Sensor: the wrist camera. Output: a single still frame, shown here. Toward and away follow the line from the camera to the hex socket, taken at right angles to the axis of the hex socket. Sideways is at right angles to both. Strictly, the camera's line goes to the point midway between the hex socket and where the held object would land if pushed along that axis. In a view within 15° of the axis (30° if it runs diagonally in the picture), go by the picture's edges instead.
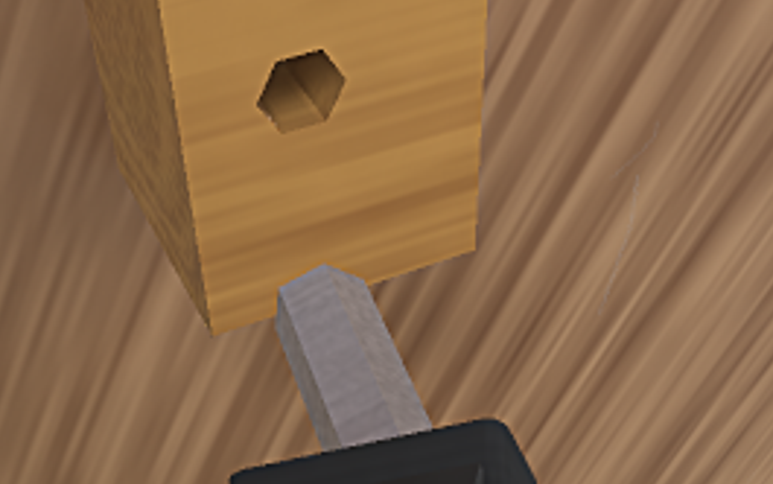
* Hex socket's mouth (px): (301,92)
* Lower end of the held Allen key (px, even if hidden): (317,299)
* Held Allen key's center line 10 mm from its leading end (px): (350,377)
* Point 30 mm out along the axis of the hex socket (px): (442,281)
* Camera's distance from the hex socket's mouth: 13.4 cm
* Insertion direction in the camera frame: [-0.45, -0.69, 0.57]
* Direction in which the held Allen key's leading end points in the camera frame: [-0.32, -0.71, 0.63]
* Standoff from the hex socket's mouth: 24.5 mm
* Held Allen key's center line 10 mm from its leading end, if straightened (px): (366,375)
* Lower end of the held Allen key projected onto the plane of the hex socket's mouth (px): (216,142)
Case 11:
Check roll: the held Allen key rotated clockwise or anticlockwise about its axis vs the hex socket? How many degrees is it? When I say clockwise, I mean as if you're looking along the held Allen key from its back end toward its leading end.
Anticlockwise, 21°
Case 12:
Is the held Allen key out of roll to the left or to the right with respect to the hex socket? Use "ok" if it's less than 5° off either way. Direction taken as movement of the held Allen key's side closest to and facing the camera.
Left
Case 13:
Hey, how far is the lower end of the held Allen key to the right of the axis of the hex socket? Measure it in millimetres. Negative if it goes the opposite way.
-9.6
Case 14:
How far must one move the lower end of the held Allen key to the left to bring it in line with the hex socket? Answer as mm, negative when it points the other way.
-9.6
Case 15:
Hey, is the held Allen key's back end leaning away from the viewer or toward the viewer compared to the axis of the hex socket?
Toward
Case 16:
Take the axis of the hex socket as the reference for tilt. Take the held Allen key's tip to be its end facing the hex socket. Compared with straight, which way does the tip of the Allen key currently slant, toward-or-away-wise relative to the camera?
Away from the camera
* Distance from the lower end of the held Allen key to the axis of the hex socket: 9.7 mm
